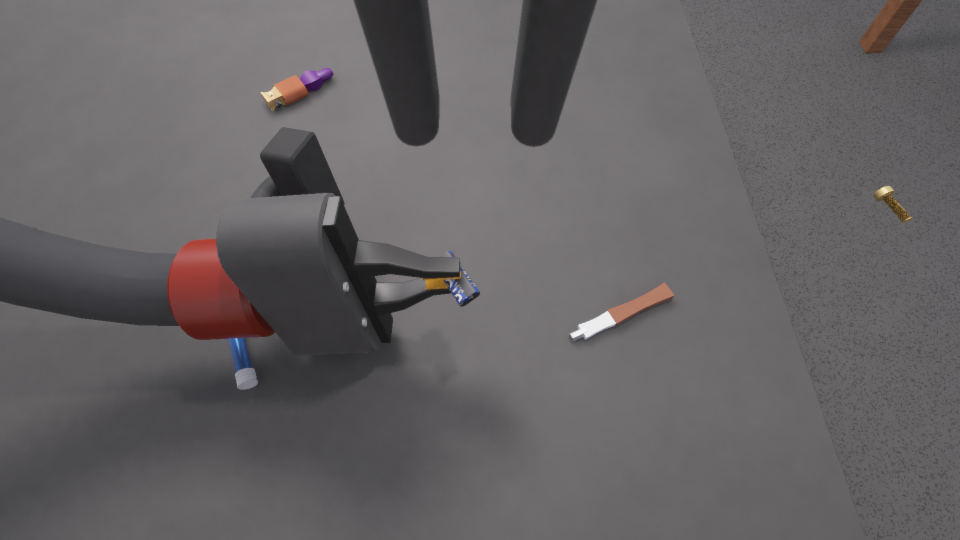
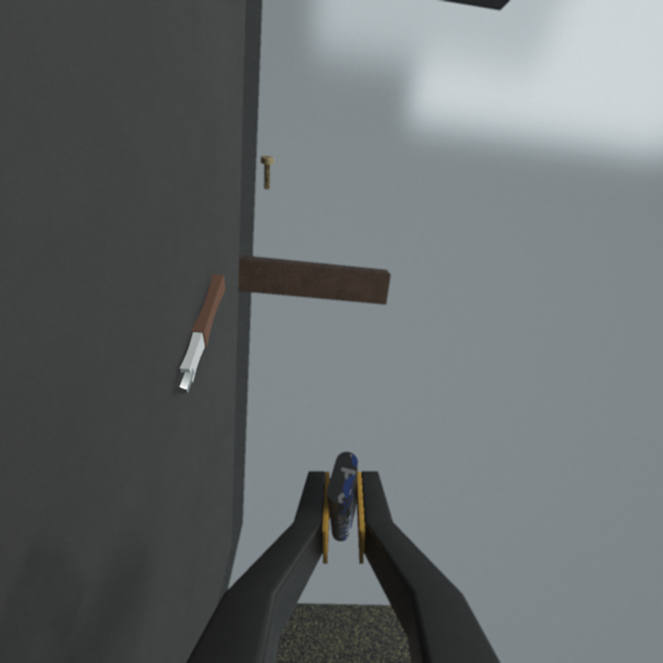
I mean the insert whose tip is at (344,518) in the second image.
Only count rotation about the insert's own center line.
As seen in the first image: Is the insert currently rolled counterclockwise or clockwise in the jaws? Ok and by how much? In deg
counterclockwise, 15°
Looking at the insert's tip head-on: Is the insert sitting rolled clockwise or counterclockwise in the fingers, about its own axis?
counterclockwise
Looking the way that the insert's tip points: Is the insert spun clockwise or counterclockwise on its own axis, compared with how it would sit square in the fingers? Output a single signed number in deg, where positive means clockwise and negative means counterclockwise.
15
